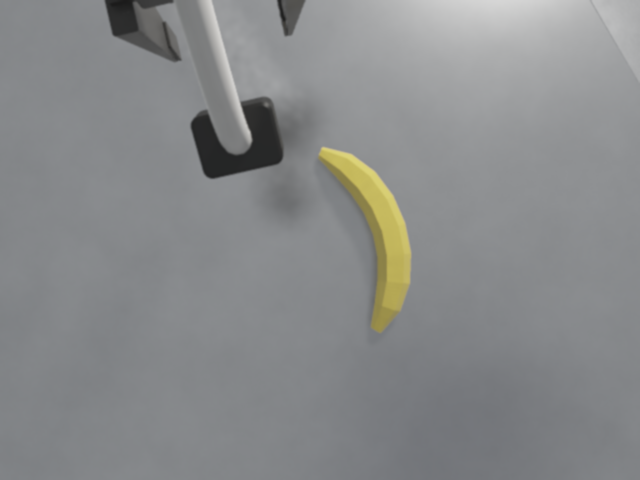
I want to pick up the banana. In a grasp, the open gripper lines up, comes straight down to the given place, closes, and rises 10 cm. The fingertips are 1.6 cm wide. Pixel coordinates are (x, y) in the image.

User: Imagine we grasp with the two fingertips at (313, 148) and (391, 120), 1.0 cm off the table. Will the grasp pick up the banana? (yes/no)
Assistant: no
